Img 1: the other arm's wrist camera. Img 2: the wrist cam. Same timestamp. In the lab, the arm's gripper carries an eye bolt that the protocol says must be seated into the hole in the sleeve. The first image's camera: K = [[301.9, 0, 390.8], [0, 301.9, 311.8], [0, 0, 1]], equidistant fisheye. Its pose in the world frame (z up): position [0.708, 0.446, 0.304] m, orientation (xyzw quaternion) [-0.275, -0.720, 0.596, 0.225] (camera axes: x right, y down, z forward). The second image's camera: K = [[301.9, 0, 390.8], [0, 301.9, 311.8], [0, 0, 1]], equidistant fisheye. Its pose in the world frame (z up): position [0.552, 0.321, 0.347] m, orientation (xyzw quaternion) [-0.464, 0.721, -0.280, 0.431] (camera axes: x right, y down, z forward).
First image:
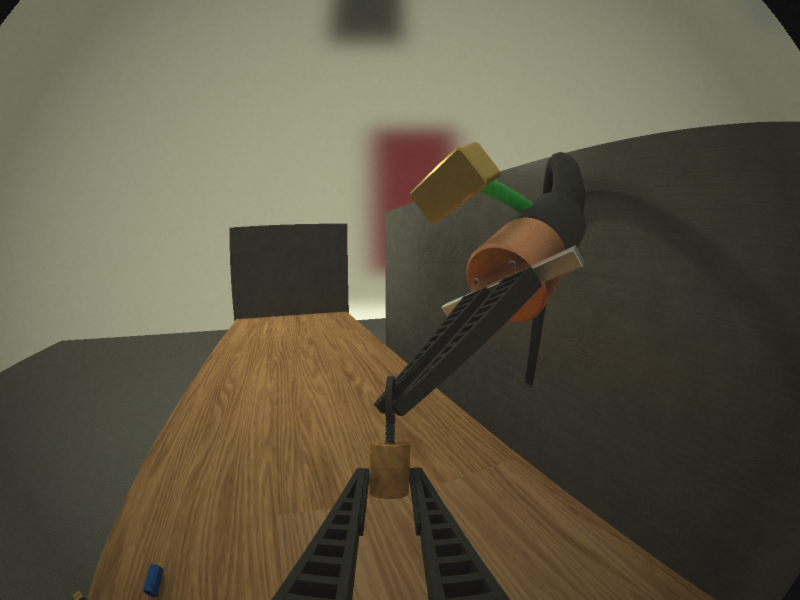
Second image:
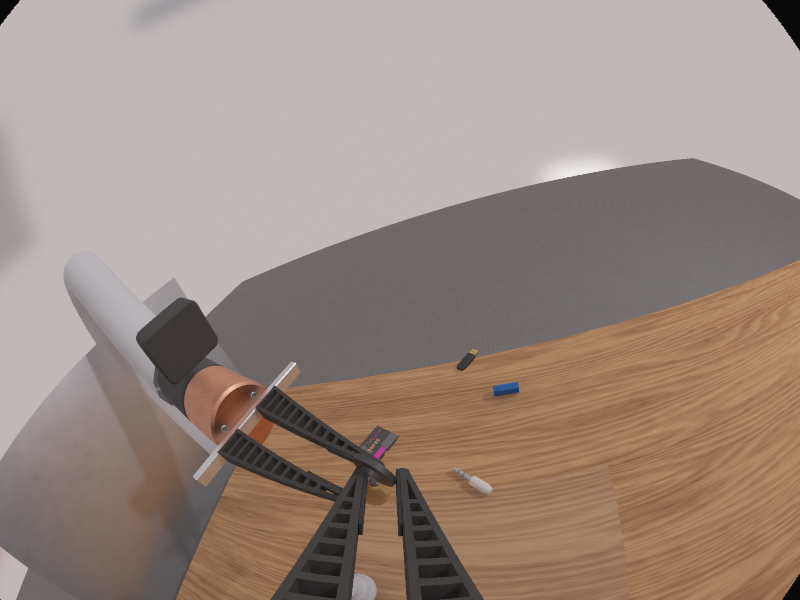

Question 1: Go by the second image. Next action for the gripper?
It's lined up and straight, so push it straight in.
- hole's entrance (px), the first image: [390, 443]
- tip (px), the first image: [389, 442]
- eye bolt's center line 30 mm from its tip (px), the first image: [391, 377]
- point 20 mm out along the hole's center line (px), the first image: [391, 399]
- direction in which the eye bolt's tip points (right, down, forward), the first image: [-0.02, 0.96, -0.27]
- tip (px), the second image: [375, 481]
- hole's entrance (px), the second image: [374, 481]
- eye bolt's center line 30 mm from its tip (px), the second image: [373, 464]
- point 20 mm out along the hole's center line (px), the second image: [374, 471]
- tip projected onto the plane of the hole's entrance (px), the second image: [375, 481]
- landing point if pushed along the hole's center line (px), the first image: [389, 443]
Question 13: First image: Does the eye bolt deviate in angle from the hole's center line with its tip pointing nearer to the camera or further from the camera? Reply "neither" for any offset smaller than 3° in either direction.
neither
